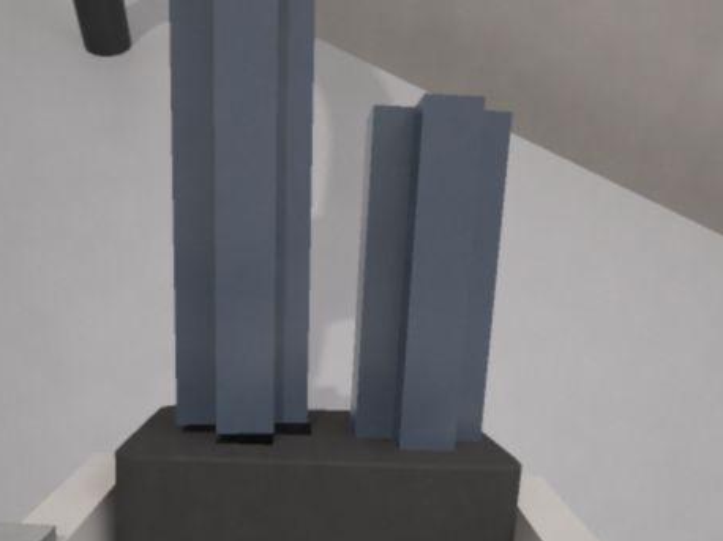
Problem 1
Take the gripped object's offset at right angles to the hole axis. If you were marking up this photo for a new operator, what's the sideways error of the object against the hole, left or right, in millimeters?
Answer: Left, 2 mm

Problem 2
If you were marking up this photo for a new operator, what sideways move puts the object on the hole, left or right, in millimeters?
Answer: Right, 2 mm

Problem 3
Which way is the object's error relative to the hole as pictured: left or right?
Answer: Left
